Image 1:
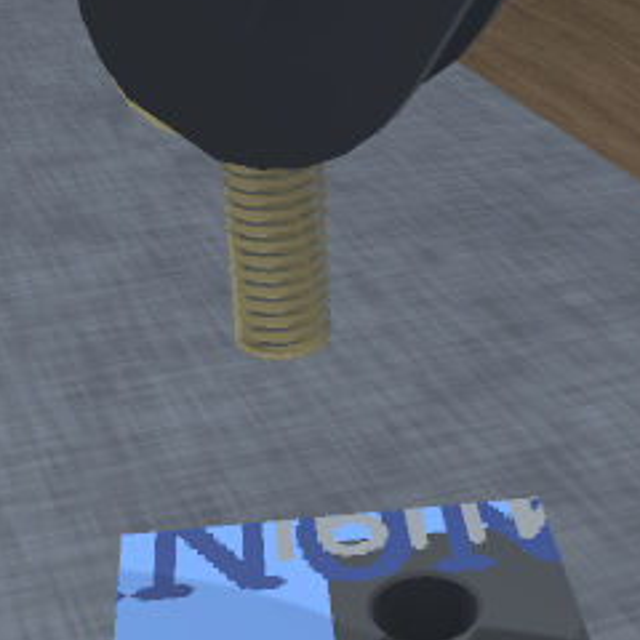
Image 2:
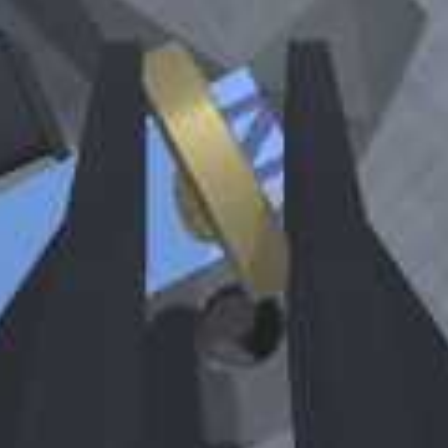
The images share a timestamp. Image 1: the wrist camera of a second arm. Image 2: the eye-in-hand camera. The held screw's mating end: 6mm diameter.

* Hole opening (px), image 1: (424, 605)
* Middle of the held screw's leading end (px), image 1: (283, 338)
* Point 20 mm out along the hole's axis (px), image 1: (415, 320)
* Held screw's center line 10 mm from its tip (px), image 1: (274, 184)
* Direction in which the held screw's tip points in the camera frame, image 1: [0.04, 0.95, 0.30]
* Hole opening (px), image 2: (242, 324)
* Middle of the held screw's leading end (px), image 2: (215, 207)
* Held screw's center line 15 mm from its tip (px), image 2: (215, 181)
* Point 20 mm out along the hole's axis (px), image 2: (245, 307)
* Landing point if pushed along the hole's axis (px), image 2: (215, 234)
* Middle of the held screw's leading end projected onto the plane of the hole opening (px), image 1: (299, 601)
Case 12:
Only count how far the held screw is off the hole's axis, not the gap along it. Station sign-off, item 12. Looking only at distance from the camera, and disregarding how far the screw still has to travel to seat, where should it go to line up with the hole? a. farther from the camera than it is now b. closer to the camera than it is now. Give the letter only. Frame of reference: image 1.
b
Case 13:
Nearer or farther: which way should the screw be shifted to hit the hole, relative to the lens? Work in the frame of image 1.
Nearer
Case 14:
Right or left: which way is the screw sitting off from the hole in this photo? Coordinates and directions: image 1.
left
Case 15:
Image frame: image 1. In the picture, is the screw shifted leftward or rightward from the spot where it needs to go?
It's shifted leftward.
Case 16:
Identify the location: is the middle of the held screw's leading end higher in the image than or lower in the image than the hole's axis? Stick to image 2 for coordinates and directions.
Higher
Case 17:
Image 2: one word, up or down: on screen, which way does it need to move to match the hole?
down
